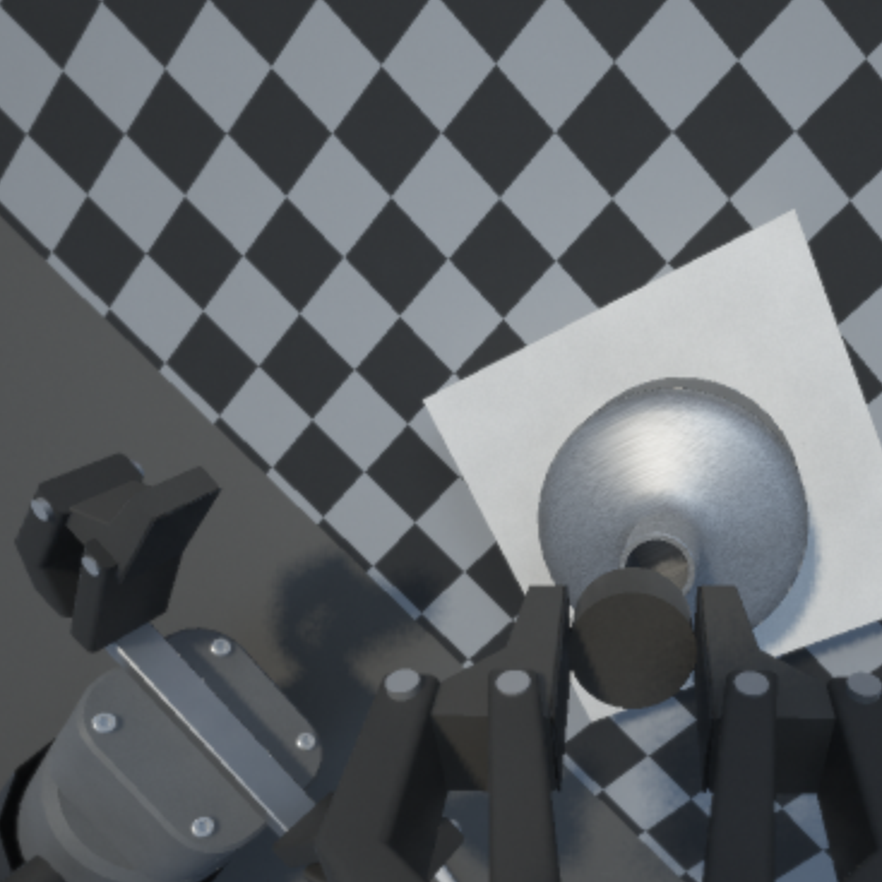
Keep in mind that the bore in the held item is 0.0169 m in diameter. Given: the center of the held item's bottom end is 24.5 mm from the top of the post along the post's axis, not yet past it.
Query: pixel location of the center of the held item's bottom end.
(632, 622)
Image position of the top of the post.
(656, 570)
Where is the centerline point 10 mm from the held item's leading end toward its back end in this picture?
(632, 646)
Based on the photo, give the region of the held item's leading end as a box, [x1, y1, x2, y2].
[573, 566, 691, 675]
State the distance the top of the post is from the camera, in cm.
16.6 cm
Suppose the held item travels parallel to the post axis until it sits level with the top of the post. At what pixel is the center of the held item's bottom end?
(647, 577)
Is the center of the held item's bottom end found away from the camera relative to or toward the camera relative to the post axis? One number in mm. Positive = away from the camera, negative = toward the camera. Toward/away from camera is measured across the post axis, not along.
+2.0
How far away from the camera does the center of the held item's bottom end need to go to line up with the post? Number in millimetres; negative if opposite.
-2.0
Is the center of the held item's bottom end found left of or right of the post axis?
Left
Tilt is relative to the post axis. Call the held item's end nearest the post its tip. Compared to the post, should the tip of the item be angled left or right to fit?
Right.
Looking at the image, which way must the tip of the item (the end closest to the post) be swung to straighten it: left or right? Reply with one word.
right
